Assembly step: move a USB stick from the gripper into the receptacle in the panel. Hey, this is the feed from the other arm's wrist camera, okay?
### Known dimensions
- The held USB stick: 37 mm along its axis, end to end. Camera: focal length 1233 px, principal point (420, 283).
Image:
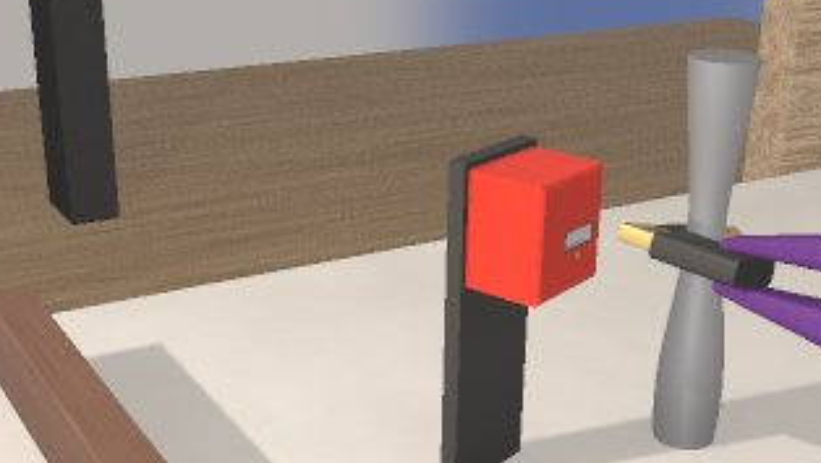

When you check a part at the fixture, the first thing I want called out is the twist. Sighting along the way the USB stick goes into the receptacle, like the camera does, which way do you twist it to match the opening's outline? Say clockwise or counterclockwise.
counterclockwise
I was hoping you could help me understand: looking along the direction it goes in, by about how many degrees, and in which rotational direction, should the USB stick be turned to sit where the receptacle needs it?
14° counterclockwise
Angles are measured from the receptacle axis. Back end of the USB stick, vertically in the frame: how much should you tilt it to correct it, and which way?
4°, up
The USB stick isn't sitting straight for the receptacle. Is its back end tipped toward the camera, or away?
Toward
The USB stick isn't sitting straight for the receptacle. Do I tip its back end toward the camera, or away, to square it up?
Away
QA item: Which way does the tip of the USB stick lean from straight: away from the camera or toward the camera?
The tip leans 10° away from the camera.
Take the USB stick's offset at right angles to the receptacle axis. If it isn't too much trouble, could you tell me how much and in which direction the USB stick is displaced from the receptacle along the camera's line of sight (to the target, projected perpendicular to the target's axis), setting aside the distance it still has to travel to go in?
3.9 mm toward the camera
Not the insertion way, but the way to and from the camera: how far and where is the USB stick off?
3.9 mm too close to the camera
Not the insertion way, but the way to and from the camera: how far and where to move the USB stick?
3.9 mm farther from the camera
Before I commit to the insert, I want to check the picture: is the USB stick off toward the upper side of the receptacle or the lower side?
It's off toward the upper side in the picture.
